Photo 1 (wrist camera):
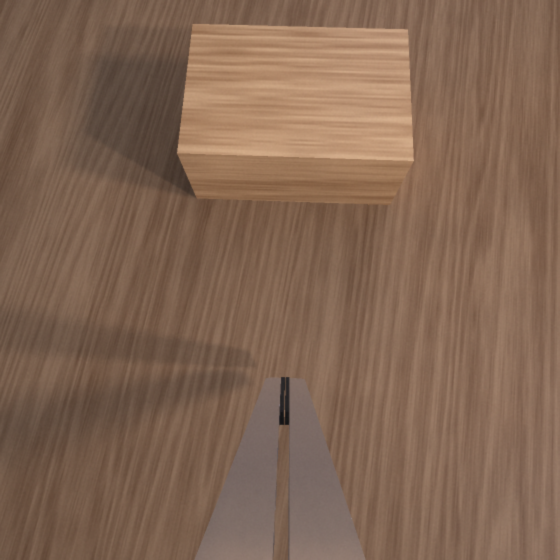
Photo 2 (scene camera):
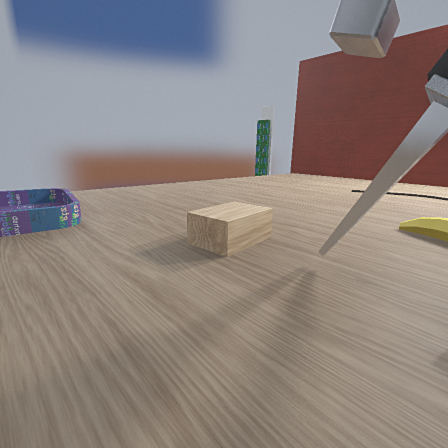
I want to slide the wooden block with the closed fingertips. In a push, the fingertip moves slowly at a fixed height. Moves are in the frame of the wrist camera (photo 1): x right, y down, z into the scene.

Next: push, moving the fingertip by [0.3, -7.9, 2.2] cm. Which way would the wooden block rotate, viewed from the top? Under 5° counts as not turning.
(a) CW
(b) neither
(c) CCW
b

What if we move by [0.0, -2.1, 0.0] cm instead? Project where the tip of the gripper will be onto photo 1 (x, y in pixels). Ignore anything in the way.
[284, 319]

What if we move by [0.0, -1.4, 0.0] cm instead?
[285, 338]

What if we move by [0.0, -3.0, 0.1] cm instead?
[285, 290]

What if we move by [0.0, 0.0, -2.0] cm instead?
[286, 400]
